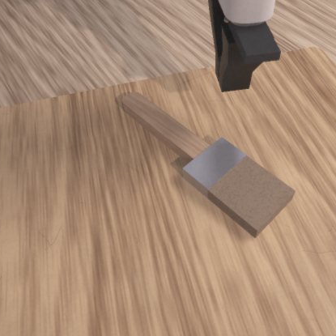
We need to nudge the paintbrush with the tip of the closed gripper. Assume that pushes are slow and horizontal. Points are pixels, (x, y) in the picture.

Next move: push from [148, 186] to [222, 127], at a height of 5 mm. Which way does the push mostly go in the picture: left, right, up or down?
right

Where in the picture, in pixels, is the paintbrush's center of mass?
[205, 159]

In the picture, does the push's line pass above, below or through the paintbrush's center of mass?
Above it

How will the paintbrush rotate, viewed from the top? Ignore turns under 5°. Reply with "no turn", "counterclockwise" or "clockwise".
clockwise
